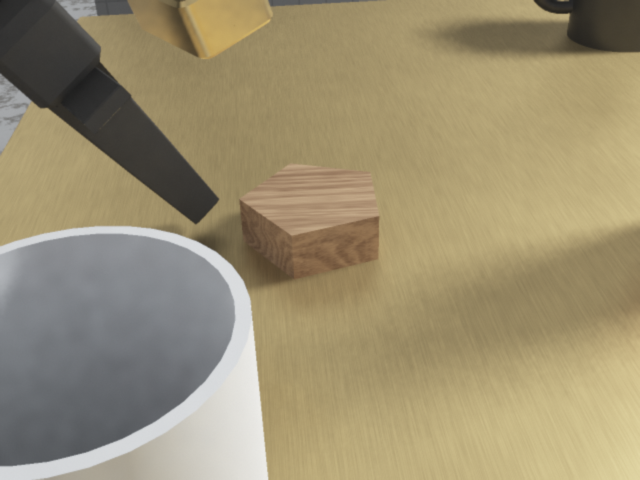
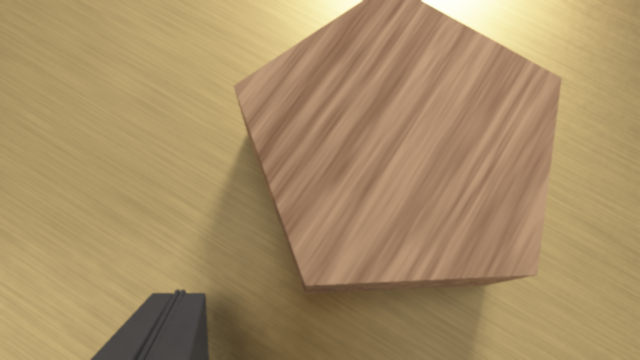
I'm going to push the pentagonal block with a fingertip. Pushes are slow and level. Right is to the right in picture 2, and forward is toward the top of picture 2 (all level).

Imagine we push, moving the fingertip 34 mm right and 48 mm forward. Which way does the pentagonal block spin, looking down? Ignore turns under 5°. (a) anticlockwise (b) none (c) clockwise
c
